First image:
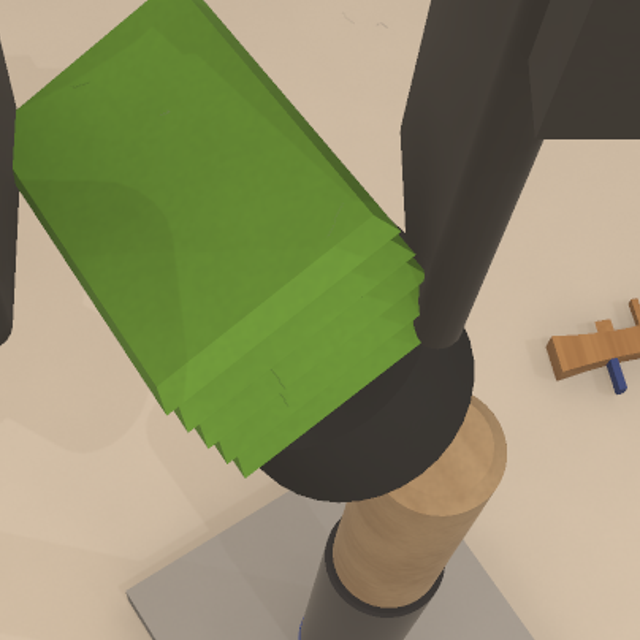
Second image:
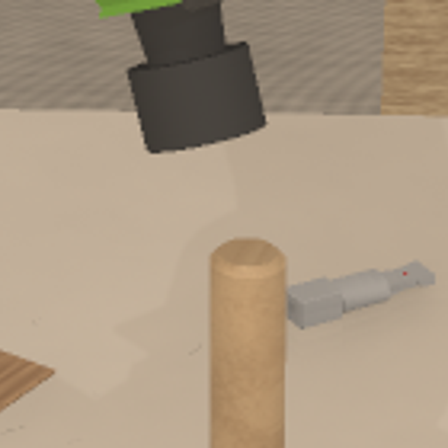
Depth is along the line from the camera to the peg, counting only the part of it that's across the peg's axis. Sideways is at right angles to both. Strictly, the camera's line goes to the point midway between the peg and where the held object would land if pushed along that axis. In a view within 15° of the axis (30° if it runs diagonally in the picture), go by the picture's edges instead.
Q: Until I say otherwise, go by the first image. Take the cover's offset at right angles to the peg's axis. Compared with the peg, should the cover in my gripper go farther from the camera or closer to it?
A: It should go farther from the camera.
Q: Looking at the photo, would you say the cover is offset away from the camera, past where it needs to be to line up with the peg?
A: No
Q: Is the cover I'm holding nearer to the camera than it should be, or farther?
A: It's nearer than it should be.
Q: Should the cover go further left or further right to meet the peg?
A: right
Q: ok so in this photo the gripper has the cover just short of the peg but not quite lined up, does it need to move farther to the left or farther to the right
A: farther to the right
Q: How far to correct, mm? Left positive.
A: -11.9 mm
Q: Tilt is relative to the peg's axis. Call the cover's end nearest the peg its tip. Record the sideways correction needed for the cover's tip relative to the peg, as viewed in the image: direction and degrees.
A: Left, 22°
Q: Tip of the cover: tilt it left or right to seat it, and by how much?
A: Left by 22°
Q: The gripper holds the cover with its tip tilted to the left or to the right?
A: The tip is tilted to the right.
